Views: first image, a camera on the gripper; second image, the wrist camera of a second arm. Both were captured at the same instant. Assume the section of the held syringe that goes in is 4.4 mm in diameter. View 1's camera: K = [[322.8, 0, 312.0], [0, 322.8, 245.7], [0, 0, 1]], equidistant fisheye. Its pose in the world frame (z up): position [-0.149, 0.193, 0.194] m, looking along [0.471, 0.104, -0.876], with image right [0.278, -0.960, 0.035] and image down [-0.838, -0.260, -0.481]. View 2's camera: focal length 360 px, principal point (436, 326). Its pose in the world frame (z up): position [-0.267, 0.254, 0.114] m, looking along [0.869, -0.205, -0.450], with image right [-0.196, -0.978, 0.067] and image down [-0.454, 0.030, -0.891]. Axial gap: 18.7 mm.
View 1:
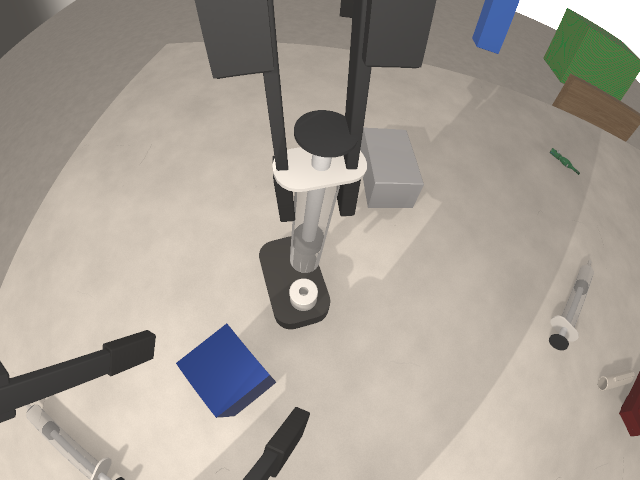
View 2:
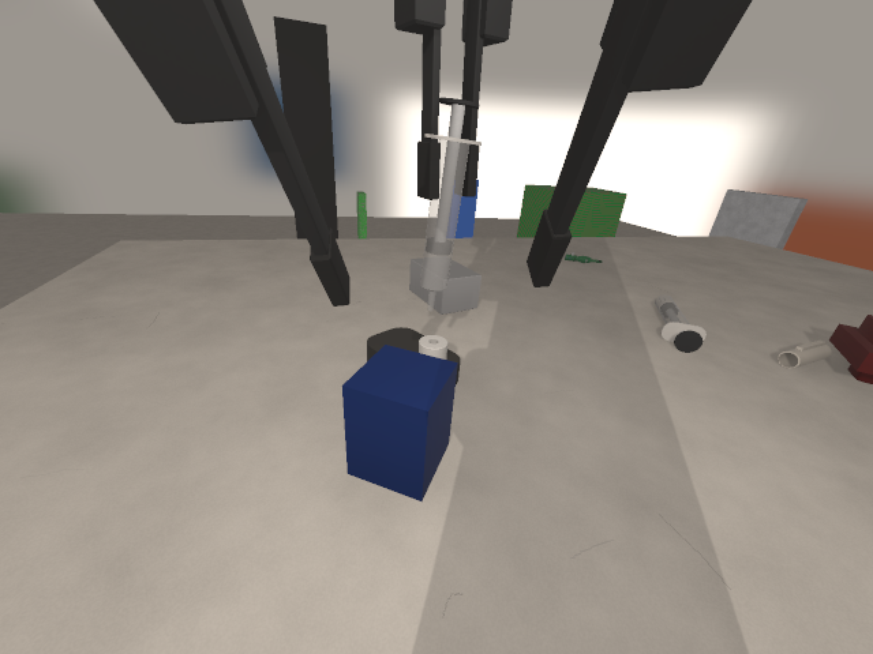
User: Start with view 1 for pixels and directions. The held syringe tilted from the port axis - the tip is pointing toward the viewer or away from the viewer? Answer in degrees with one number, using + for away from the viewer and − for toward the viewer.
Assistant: 2.4
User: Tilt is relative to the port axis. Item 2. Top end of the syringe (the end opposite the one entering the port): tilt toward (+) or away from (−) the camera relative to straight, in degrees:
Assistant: 2.4°
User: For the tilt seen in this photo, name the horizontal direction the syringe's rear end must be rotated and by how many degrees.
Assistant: Left, 3.1°
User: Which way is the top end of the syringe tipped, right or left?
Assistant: It's tipped right.
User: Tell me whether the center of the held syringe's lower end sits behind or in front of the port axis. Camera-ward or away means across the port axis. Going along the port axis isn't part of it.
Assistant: Behind
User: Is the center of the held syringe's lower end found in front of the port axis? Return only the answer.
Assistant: No
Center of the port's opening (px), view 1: (303, 291)
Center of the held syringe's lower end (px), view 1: (302, 270)
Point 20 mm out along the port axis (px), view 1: (304, 278)
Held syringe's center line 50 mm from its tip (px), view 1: (310, 226)
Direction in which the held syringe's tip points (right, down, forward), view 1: [-0.09, 0.44, 0.89]
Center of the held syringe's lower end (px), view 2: (430, 309)
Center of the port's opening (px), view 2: (433, 341)
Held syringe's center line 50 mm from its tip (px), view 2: (441, 225)
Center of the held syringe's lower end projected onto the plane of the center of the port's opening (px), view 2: (428, 337)
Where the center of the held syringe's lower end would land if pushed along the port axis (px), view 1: (302, 282)
